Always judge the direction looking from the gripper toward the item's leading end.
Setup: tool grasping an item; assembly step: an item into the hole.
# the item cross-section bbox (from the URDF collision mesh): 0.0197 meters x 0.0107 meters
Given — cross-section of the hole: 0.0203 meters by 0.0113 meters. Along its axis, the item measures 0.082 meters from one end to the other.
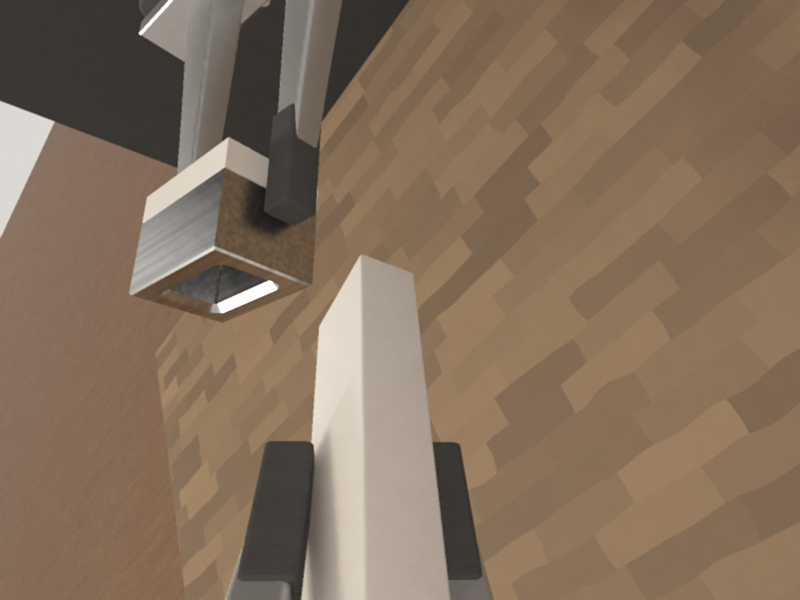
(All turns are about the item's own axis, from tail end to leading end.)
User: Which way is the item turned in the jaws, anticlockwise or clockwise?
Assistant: Clockwise
